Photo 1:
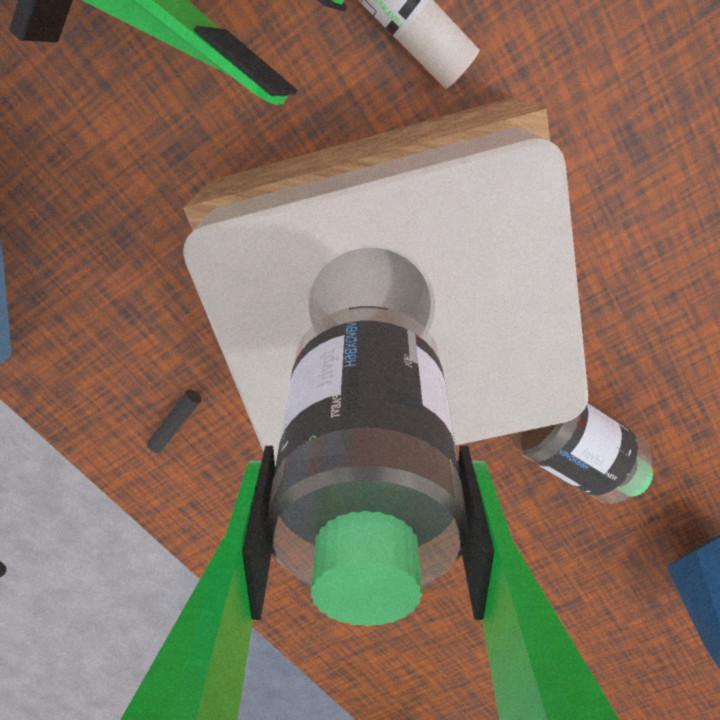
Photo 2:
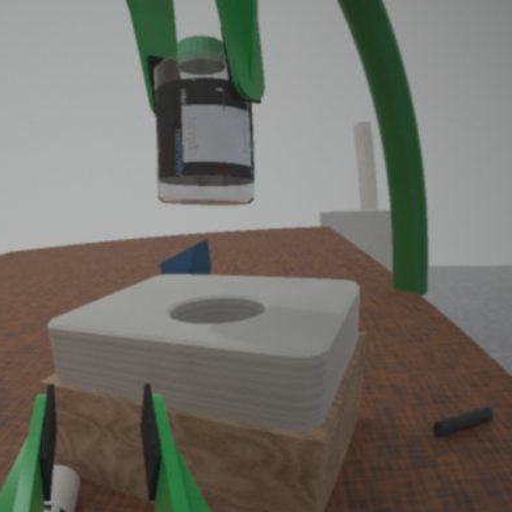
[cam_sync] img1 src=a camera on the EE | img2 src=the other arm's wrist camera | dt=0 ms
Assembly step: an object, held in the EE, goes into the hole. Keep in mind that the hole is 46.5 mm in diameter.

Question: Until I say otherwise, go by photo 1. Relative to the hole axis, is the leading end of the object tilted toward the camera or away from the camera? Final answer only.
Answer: Toward
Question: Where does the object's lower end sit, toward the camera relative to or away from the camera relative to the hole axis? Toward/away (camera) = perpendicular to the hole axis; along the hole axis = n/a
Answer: Toward
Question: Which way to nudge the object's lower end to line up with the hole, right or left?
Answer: Right
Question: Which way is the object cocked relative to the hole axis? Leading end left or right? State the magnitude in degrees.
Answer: Right, 1°
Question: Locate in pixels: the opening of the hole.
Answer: (369, 308)
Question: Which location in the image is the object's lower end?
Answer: (367, 365)
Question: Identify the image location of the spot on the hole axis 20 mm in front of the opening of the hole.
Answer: (370, 331)
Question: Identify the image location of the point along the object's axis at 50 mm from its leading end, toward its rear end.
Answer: (366, 492)
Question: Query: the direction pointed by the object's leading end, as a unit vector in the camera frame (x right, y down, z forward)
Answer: [0.01, -0.59, 0.81]
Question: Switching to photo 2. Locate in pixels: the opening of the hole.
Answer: (216, 307)
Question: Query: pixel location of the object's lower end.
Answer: (206, 202)
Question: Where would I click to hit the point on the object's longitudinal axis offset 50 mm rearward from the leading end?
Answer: (203, 96)
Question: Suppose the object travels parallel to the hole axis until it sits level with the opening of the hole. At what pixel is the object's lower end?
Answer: (215, 309)
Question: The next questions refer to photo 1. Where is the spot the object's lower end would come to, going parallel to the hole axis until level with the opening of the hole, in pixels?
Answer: (366, 302)
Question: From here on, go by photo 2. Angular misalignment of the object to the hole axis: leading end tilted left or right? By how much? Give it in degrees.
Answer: Left, 6°
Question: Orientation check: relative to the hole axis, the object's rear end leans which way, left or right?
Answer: Right
